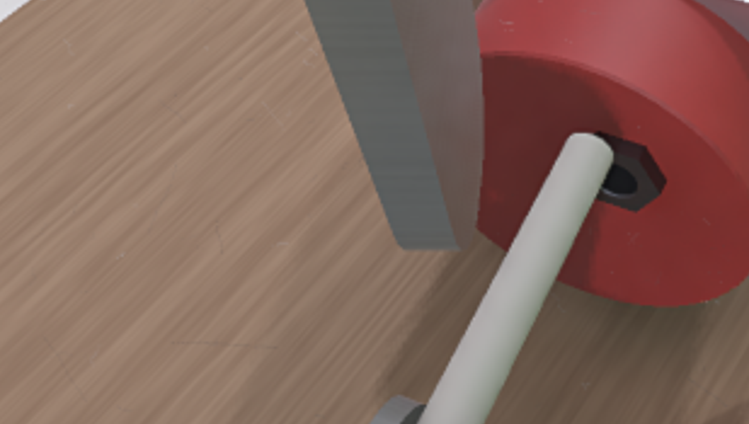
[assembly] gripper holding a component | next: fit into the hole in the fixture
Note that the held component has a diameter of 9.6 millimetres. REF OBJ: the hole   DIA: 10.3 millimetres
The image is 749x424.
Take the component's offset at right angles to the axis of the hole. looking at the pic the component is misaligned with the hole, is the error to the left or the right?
to the left

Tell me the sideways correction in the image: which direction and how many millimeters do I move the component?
Right, 6.8 mm

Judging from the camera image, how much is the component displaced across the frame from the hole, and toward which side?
6.8 mm toward the left

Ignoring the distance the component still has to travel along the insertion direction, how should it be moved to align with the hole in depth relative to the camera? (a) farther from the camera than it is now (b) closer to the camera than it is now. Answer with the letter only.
a
